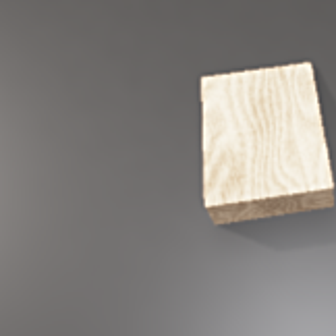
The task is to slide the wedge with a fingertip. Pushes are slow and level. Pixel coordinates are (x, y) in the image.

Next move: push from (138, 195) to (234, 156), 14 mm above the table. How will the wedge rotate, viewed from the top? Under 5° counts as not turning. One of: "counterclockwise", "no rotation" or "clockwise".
no rotation
